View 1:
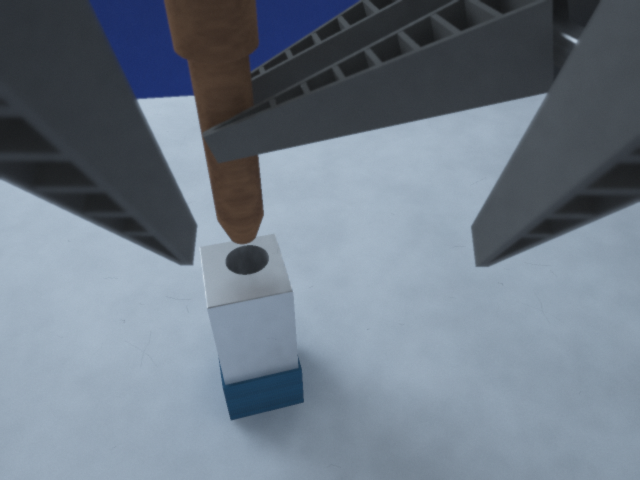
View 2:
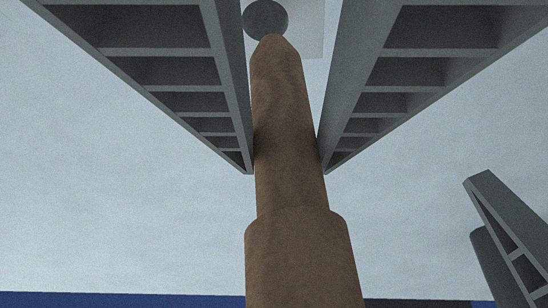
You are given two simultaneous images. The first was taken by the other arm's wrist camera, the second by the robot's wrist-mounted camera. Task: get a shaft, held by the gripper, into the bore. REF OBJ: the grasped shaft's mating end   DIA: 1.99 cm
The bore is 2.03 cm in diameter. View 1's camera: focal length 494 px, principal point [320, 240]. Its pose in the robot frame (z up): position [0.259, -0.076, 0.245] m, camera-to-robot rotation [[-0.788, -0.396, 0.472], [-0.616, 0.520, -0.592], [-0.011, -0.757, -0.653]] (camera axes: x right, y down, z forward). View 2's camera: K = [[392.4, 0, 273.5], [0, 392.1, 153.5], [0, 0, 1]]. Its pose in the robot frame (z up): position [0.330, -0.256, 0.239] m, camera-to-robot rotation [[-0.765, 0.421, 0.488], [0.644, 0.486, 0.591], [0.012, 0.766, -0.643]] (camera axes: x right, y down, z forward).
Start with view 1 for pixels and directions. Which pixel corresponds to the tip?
[243, 234]

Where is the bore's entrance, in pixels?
[247, 259]

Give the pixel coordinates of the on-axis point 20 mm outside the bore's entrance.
[242, 226]

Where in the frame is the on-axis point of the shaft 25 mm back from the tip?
[237, 190]

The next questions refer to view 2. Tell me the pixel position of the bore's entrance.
[265, 21]

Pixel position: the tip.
[273, 46]

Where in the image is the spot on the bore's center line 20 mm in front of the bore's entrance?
[264, 49]

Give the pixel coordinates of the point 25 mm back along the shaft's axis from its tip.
[278, 86]

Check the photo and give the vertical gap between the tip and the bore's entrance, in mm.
17.7

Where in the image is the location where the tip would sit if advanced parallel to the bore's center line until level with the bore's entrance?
[272, 21]

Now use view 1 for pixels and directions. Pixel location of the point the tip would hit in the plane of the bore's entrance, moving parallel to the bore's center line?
[247, 264]

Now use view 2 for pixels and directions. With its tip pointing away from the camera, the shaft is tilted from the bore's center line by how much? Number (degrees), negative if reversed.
0

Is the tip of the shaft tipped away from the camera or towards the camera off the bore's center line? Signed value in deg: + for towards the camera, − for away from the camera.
0

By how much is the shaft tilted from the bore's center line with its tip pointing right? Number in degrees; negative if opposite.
-3

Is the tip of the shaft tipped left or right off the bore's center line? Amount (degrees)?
3° left
